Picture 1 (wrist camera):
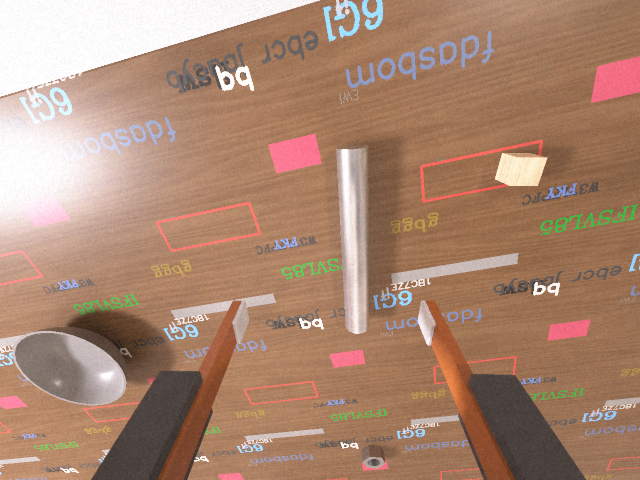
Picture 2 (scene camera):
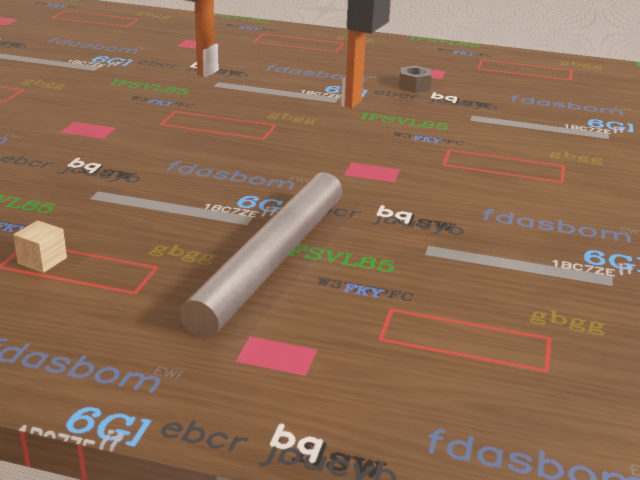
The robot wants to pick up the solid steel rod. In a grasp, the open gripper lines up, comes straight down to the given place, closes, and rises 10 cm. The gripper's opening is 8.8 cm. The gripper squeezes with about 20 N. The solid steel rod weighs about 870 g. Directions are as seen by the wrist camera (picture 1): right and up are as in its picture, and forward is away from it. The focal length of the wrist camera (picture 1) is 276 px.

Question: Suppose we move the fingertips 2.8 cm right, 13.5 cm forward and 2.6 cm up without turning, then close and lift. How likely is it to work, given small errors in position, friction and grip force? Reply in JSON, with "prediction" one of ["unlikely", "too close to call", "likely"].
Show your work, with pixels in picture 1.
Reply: Open fingertips: (310, 250) and (398, 249)
Their height above the table: 1.1 cm
Way in: clear.
The fingers overlap it by 1.6 cm from their tips.
Width at the pads: 2.6 cm
Once gripped, the pads press on it head-on.
Weight: about 870 g
Center of mass: (355, 250), 0.1 cm horizontally from the middle of where it's gripped
The pads can hold that.
Answer: {"prediction": "likely"}

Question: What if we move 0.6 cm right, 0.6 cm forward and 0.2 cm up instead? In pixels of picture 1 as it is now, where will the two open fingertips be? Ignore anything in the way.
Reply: (261, 303) and (425, 303)

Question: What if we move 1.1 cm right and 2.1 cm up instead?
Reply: (269, 269) and (441, 268)
